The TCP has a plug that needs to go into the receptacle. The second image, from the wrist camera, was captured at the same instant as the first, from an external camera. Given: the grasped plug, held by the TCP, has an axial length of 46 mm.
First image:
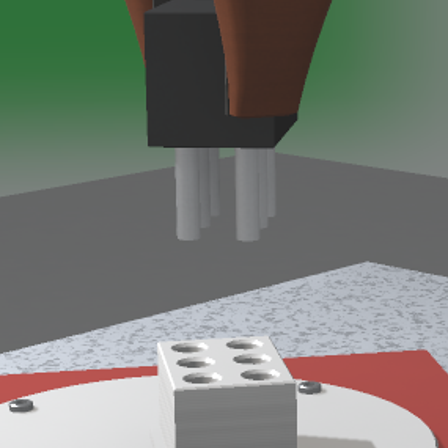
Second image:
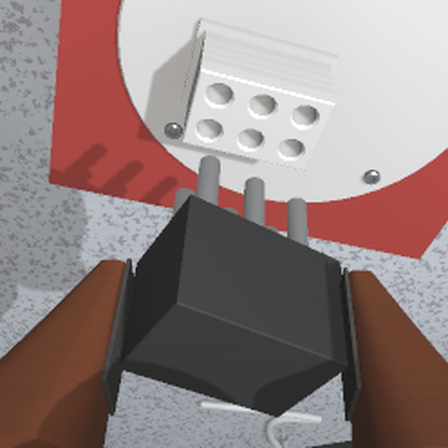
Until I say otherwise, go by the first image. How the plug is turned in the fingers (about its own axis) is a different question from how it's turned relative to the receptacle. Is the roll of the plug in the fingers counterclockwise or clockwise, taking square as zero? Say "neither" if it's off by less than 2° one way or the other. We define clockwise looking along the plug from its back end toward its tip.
clockwise
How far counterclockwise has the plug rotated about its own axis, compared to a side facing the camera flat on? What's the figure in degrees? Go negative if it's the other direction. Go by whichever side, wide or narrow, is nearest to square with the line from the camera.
-9
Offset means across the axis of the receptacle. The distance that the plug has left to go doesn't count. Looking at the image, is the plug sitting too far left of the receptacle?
No
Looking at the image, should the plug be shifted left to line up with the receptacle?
Yes
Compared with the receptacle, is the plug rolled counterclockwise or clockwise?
clockwise
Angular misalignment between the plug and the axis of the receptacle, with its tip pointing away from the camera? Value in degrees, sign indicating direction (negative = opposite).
0
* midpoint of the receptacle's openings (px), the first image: (224, 360)
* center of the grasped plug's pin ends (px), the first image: (228, 226)
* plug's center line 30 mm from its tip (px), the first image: (225, 81)
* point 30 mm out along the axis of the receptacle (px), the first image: (221, 222)
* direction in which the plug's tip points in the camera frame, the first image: [0.00, 0.98, 0.22]
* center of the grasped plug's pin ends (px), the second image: (241, 199)
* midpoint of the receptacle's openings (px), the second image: (256, 124)
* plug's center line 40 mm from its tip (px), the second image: (235, 341)
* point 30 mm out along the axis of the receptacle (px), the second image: (254, 200)
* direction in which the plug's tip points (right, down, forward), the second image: [-0.01, -0.71, 0.71]
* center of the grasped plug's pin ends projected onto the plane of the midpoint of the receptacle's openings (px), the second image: (244, 124)
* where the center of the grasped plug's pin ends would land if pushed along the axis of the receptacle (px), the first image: (231, 364)
